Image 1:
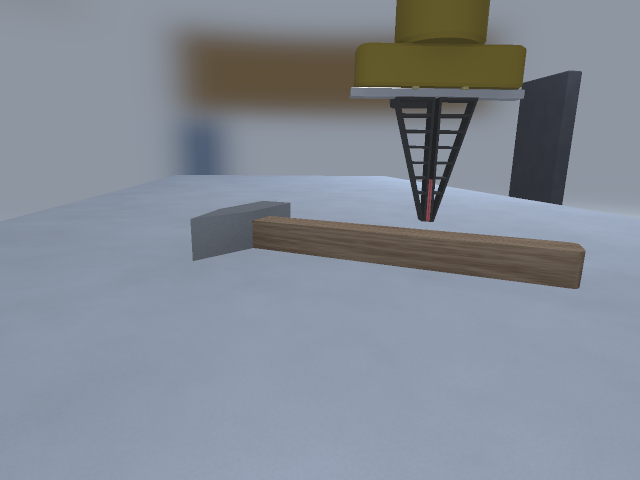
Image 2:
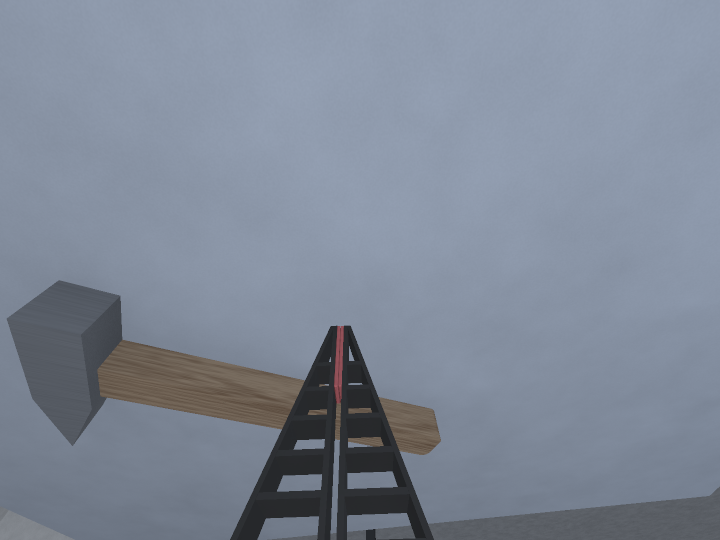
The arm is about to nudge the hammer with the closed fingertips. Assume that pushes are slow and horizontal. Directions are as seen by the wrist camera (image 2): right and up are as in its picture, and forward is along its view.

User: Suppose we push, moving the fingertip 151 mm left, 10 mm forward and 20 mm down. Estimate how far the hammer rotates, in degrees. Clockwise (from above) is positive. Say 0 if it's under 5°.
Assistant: -28
